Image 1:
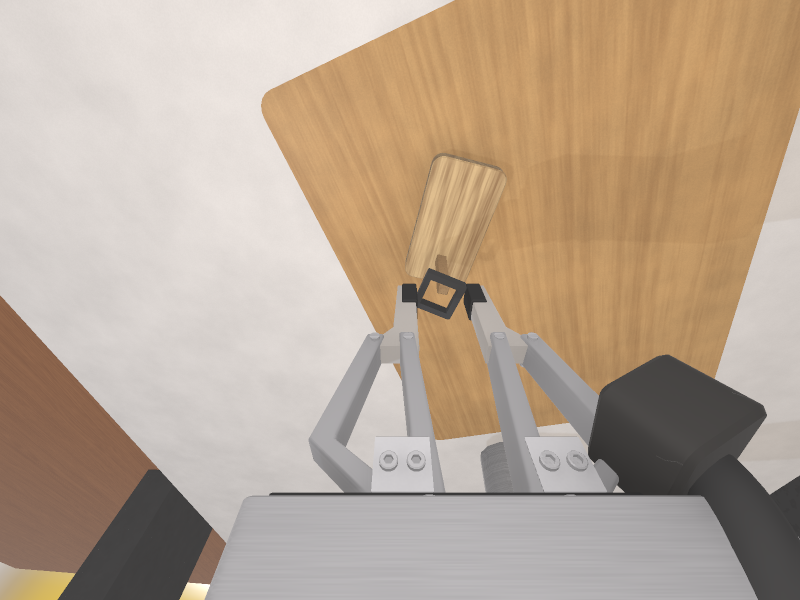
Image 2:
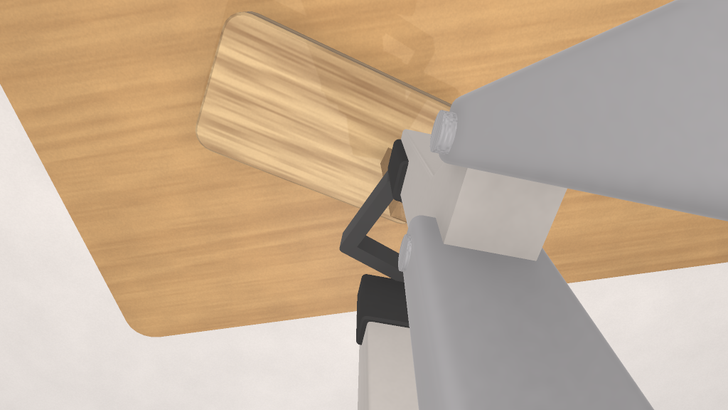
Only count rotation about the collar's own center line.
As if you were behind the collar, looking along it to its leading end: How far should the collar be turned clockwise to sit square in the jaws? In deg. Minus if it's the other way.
-20
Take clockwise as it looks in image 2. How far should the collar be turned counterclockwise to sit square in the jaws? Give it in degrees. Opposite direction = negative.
+20
